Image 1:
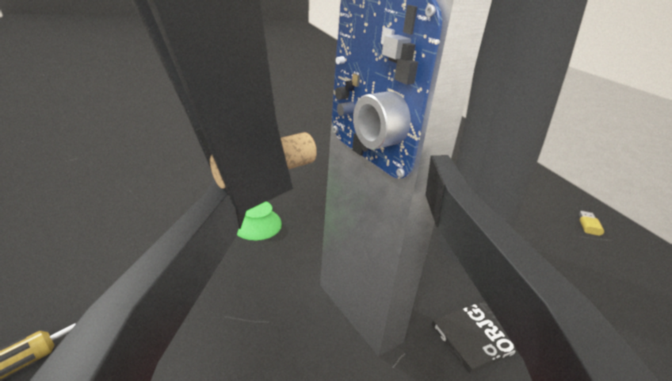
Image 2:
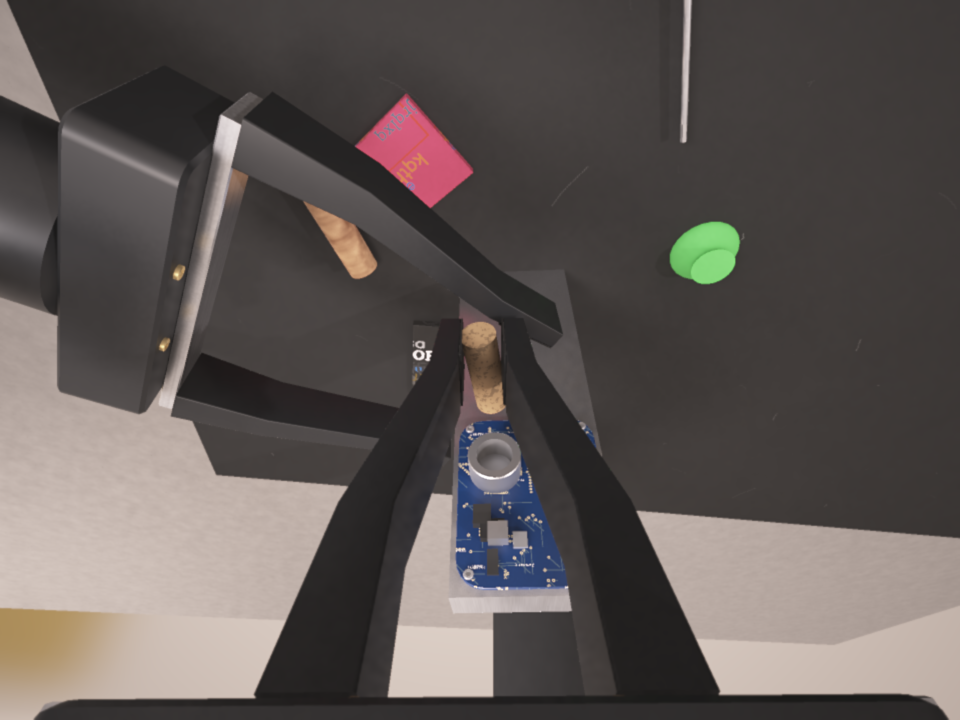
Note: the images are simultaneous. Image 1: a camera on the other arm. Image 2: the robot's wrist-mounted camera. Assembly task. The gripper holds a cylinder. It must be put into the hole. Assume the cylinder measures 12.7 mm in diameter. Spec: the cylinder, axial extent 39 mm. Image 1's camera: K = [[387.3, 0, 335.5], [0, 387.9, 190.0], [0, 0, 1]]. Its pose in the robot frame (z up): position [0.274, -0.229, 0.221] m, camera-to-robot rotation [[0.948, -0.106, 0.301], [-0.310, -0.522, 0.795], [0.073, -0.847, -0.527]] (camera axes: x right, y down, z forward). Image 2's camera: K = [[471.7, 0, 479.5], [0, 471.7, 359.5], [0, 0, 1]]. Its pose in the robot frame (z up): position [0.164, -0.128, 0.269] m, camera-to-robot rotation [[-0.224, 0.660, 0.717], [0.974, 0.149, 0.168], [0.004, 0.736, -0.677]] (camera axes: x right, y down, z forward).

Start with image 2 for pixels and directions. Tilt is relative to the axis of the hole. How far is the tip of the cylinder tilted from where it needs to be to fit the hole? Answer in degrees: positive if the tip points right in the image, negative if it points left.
+6°
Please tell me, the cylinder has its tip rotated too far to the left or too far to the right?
Too far to the right.
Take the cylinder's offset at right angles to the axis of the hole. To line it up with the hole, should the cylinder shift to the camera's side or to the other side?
the camera's side
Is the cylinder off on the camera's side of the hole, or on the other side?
the other side
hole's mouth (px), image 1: (368, 122)
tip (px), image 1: (307, 147)
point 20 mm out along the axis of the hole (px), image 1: (331, 129)
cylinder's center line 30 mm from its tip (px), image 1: (241, 165)
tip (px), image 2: (491, 401)
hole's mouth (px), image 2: (494, 454)
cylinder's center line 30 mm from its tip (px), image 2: (481, 352)
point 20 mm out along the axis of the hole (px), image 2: (493, 429)
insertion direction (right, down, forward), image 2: [0.05, 0.68, 0.74]
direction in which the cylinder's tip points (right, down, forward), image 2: [0.14, 0.66, 0.74]
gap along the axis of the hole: 32 mm
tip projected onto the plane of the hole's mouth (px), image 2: (493, 443)
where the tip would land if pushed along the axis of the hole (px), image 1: (367, 134)
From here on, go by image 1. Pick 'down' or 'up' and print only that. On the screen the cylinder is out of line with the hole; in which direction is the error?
down
